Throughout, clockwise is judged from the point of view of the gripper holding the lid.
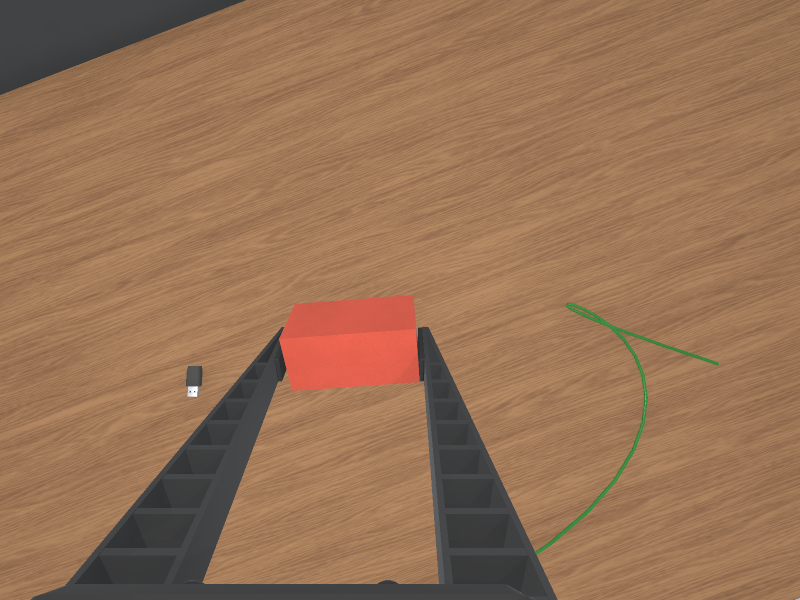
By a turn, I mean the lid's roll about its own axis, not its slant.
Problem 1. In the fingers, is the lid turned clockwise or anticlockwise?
anticlockwise
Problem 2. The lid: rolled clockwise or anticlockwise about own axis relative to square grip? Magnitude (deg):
5 deg anticlockwise
